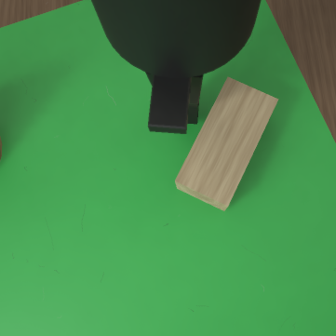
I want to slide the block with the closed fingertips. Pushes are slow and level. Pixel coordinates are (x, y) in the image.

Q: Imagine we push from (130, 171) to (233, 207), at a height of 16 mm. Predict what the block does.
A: It slides, and turns counterclockwise by about 45° (seen from above).

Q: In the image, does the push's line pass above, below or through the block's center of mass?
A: Below it

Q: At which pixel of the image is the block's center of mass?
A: (226, 145)
